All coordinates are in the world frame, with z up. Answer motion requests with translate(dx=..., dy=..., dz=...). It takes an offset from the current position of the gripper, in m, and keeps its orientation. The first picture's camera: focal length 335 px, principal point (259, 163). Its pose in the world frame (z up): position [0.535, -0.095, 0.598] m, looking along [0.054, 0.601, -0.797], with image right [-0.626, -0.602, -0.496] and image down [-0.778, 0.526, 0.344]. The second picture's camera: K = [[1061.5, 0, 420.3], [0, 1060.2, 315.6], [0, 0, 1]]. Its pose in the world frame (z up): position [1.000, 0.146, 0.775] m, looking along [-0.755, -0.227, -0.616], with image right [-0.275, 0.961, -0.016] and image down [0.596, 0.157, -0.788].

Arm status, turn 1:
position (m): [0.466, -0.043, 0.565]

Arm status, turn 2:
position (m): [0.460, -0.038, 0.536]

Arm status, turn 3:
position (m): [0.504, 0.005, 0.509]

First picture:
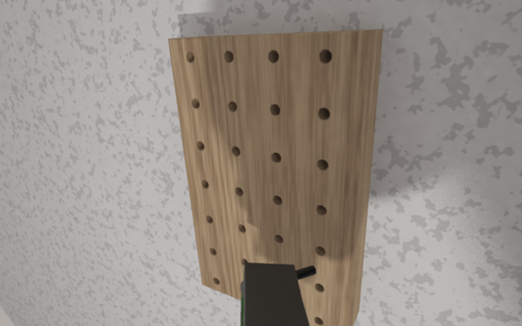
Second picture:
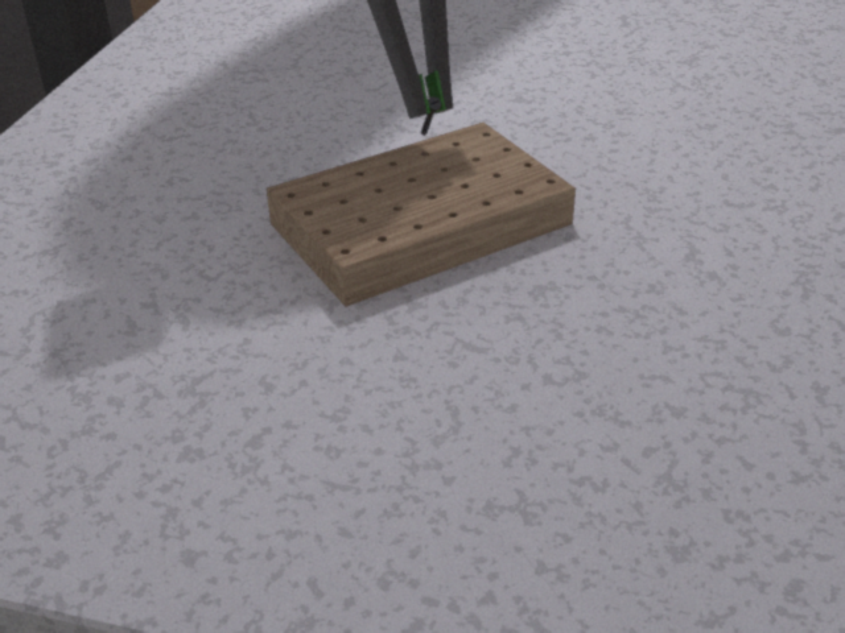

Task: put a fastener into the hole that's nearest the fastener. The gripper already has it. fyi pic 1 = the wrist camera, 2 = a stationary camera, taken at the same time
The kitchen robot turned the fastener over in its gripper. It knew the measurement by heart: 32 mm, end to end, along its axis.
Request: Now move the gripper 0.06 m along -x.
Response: translate(dx=-0.060, dy=0.000, dz=0.000)
